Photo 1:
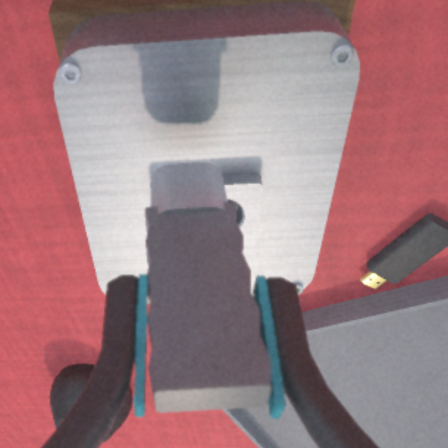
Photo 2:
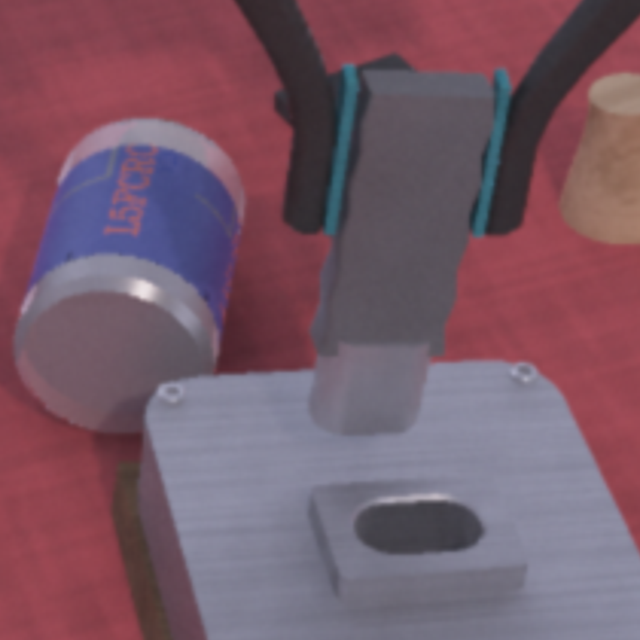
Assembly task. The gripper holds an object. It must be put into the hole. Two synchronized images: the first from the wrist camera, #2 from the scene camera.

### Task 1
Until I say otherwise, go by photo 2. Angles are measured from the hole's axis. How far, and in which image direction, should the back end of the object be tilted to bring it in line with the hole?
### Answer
2° to the left

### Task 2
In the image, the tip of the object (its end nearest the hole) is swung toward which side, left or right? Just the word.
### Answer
left

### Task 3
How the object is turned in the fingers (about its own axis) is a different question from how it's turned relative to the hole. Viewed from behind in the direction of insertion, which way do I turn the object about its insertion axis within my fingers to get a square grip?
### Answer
Clockwise

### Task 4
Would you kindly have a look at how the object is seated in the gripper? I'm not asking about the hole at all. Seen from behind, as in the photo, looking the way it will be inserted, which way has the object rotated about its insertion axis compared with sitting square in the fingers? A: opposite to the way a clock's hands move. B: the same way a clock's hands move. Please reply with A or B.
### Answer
A

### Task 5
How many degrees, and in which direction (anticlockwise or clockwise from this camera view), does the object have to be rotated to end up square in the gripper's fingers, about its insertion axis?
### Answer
4°, clockwise

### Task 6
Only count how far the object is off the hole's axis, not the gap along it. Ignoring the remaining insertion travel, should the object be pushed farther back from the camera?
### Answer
No.

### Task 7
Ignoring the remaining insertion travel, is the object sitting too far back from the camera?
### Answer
Yes.

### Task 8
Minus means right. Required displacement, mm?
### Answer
-11.9 mm

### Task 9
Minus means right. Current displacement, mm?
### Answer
11.9 mm

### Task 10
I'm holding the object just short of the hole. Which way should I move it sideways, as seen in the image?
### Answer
Right.
